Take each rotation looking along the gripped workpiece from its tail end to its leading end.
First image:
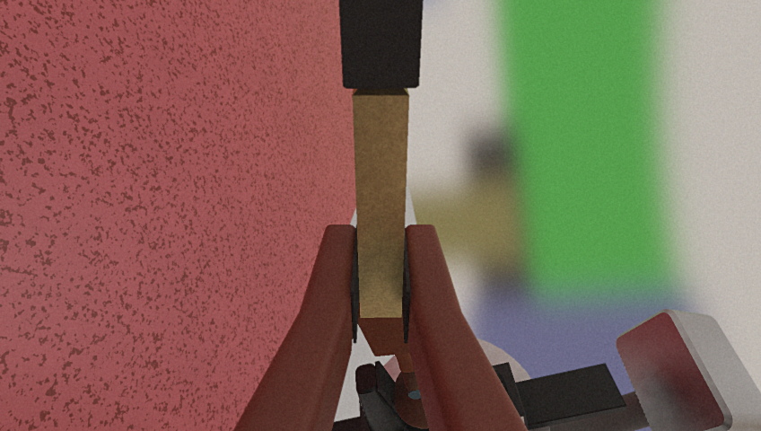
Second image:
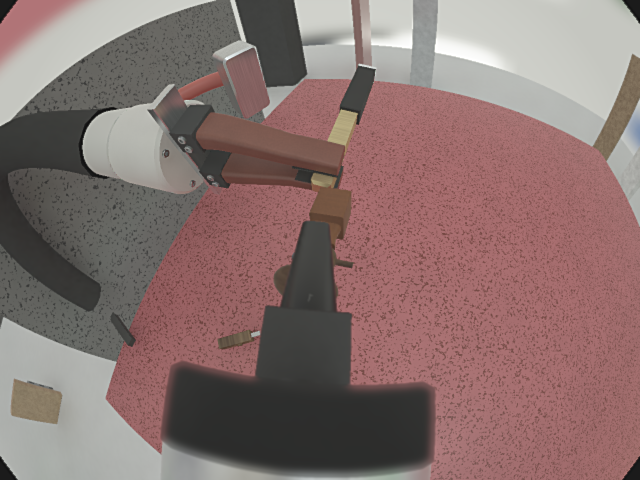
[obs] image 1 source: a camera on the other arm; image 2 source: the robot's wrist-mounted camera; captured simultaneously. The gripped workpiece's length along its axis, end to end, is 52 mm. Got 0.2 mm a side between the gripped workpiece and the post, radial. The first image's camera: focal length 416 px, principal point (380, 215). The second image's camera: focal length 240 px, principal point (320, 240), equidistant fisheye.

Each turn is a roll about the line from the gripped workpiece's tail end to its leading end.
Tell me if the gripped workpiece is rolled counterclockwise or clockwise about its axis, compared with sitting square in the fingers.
counterclockwise
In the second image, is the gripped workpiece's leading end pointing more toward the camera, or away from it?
away
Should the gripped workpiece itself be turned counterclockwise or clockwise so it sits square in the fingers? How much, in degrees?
9.0° clockwise
